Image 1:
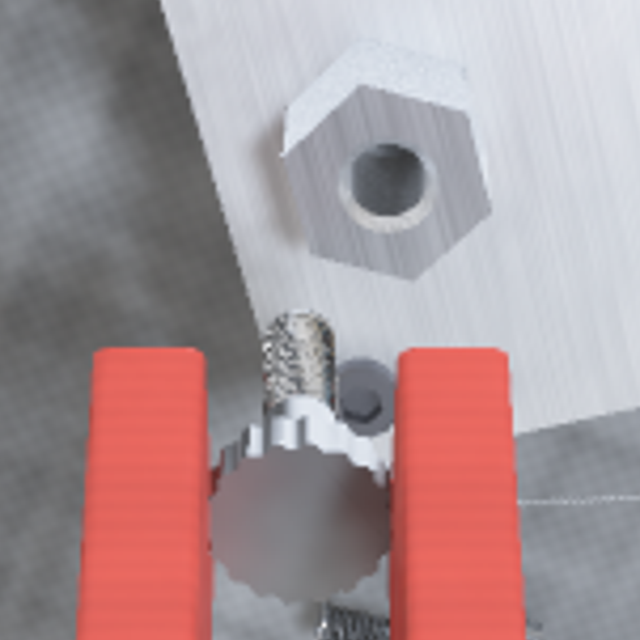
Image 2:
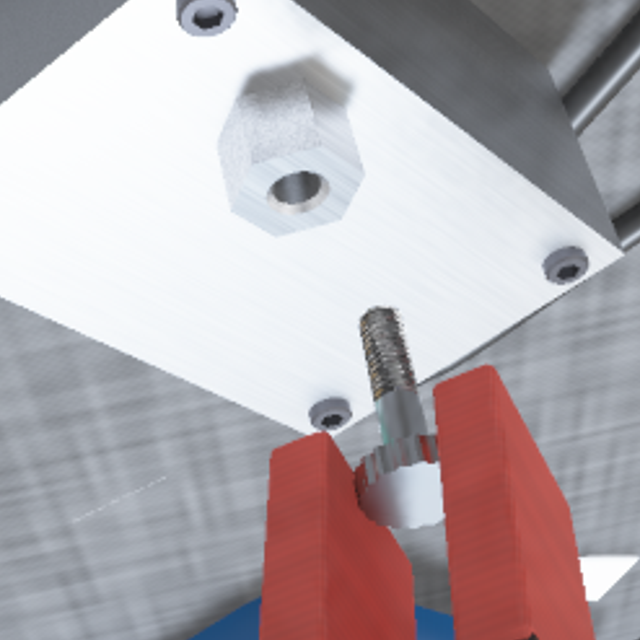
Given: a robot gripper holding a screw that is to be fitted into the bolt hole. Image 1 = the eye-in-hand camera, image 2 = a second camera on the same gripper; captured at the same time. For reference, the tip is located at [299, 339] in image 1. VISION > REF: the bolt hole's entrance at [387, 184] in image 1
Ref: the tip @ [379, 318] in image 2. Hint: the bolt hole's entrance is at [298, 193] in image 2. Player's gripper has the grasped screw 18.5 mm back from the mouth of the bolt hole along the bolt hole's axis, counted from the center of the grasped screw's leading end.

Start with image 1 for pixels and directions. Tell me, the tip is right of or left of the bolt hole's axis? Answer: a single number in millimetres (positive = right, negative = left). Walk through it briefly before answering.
Tip at [299, 339], bolt hole at [387, 184]
Gap along the axis ≈ 18.5 mm
Pushed straight in, it lands at [308, 212]
Its miss has a component of 78.3 px left
Scale that way ≈ 16.22 px/mm
Offset = 78.3 / 16.22 = 4.8 mm
Answer: -4.8
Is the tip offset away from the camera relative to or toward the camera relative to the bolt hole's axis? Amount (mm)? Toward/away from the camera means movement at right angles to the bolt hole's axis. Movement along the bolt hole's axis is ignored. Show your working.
Image 1: tip at [299, 339], bolt hole at [387, 184]
Image 2: tip at [379, 318], bolt hole at [298, 193]
Let g be the gap along the axis, d the offset away from image 1's camera, and s the offset to the right in image 1
s ≈ -4.8 mm
In image 1 it looks 8.4 mm out along the axis: 0.37 g + 0.93 d + 0.04 s = 8.4
In image 2 it looks 12.3 mm out along the axis: 0.77 g - 0.61 d + 0.17 s = 12.3
Solving: g = 18.5 mm, d = 1.9 mm
Answer: 1.9 mm away
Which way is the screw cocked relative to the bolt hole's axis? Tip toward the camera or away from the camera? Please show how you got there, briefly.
If it were straight, the screw would be seen about 25° from end-on
It's seen about 30° from end-on
Its tail end leans 30 - 25 = 5° away from the camera, so its tip points toward the camera
Answer: toward
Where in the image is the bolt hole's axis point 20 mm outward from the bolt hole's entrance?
[388, 320]
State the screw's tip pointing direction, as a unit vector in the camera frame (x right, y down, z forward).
[0.00, -0.57, 0.82]
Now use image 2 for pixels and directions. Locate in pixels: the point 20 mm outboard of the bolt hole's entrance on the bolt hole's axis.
[342, 363]
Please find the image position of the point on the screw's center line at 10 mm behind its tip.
[399, 410]
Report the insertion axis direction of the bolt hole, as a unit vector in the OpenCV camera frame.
[-0.23, -0.78, 0.59]
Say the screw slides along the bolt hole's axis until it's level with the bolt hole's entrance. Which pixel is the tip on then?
[335, 161]
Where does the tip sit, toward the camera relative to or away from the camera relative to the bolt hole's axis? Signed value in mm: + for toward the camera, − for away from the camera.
3.1
